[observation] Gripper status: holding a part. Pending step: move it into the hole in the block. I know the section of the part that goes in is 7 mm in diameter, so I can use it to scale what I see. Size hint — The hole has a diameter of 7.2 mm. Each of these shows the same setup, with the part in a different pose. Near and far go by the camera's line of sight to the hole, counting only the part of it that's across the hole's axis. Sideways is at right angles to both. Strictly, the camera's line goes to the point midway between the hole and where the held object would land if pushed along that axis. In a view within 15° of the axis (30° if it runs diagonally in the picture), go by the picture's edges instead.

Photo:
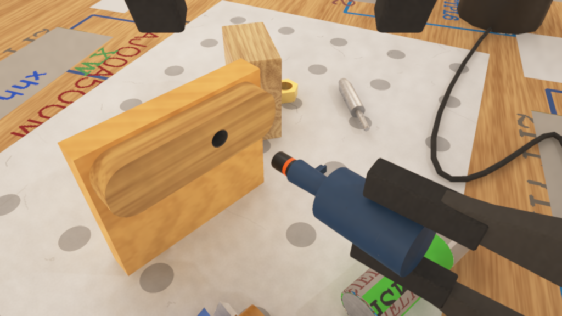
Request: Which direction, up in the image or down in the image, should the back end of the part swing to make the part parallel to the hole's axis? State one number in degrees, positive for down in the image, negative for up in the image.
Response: 2.6
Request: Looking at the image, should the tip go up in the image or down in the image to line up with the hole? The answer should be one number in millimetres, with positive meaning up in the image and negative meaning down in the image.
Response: -7
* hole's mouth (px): (219, 138)
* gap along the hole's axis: 24 mm

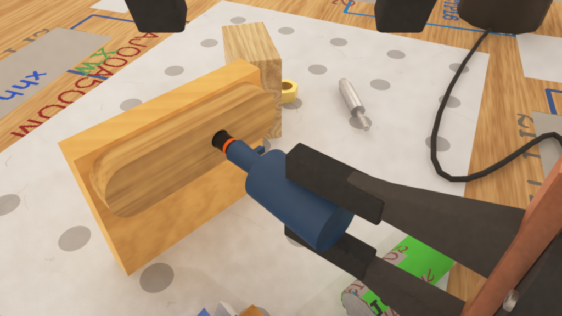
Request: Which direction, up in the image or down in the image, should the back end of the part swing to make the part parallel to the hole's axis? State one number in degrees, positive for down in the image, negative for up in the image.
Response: 0.0
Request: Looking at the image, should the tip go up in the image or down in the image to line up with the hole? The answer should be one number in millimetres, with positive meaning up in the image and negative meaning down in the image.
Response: 0
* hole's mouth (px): (219, 138)
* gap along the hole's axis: 0 mm

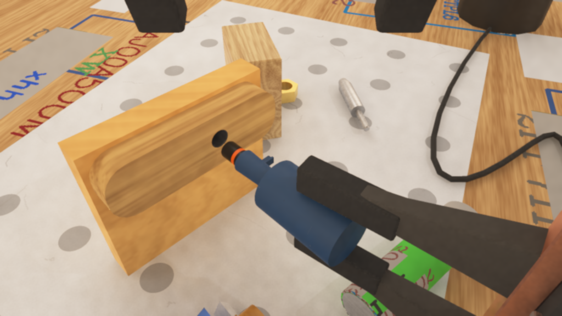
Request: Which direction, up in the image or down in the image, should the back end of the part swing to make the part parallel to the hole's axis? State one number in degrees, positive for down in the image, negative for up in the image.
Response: 0.0
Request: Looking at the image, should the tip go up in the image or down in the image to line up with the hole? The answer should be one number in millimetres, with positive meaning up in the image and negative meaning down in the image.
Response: 1
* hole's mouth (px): (219, 138)
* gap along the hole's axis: 6 mm

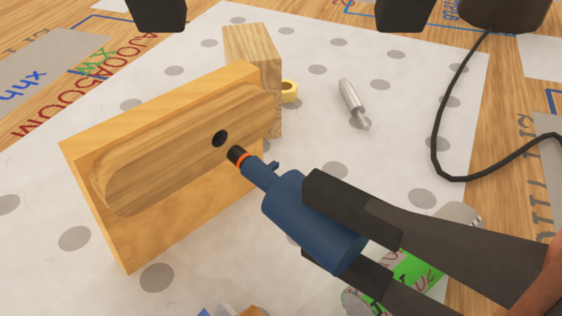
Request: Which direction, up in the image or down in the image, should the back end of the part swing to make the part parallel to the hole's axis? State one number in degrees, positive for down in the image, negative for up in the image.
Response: -2.4
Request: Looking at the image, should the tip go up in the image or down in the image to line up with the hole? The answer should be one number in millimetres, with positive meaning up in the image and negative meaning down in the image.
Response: 1
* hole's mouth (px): (219, 138)
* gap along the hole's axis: 8 mm

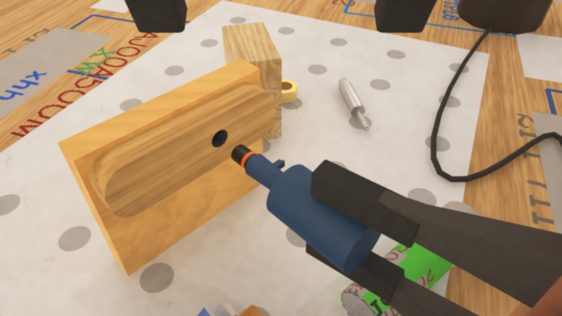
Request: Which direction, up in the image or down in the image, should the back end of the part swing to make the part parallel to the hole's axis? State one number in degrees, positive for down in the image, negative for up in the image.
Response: 0.0
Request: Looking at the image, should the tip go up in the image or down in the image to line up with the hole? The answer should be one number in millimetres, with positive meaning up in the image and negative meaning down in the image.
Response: 0
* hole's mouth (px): (219, 138)
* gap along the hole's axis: 11 mm
